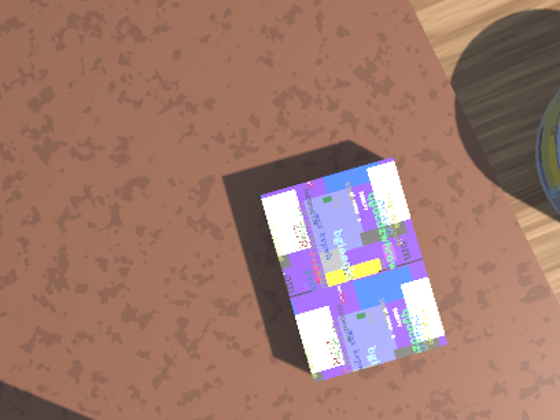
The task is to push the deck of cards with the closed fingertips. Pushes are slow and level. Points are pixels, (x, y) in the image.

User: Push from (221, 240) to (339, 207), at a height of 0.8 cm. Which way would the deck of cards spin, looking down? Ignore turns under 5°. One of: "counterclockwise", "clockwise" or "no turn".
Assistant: clockwise
